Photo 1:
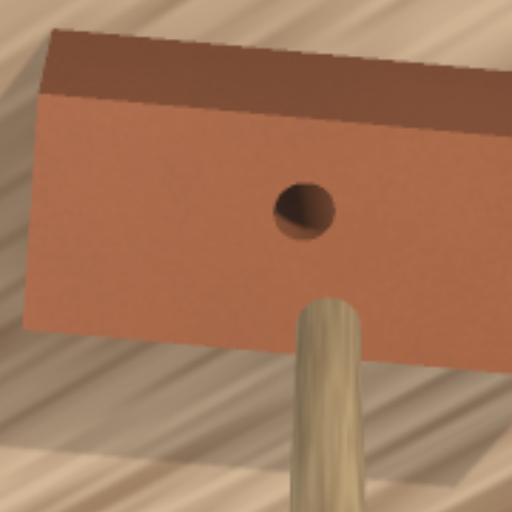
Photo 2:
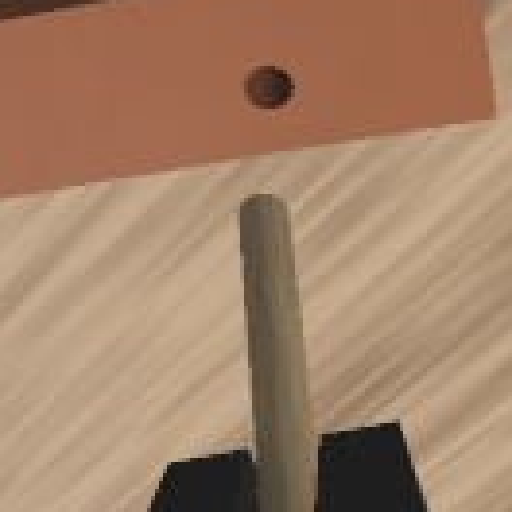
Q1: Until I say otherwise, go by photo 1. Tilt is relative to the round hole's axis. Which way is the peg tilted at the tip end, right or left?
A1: Right
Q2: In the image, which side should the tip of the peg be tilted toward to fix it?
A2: Left
